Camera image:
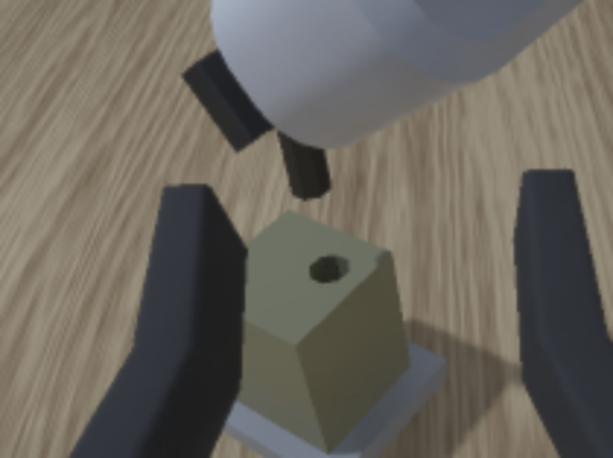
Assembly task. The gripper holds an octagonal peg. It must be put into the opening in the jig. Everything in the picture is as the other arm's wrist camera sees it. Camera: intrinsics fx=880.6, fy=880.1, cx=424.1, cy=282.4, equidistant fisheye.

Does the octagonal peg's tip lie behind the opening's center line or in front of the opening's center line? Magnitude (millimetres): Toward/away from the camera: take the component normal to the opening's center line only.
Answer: 0 mm
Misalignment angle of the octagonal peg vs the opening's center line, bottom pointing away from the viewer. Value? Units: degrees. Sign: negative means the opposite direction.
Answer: 0
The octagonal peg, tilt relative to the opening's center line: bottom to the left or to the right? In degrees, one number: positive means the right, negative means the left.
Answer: 0
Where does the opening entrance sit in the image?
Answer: [329, 268]
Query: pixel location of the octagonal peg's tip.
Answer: [311, 187]
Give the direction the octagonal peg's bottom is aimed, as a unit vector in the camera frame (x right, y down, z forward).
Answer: [0.09, 0.72, 0.68]
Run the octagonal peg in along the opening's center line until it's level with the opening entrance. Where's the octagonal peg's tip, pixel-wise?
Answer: [330, 269]
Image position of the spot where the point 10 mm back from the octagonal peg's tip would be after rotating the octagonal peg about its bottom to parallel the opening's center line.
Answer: [304, 156]
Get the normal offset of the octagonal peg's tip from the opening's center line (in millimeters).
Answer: 0
